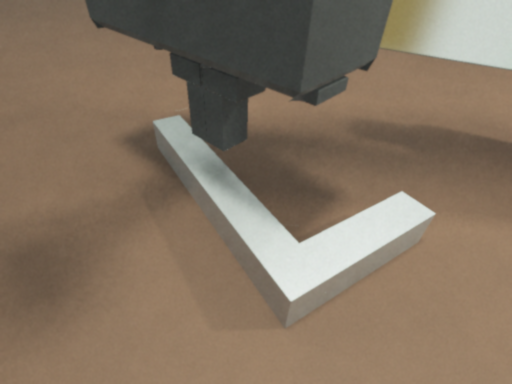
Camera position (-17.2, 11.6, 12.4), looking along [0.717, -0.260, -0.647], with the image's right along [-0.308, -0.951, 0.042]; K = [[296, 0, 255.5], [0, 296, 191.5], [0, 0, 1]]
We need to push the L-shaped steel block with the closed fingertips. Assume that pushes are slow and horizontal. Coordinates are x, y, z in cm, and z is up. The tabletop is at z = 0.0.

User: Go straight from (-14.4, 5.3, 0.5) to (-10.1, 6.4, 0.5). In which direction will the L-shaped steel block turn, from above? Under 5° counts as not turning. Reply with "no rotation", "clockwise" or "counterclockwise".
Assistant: no rotation
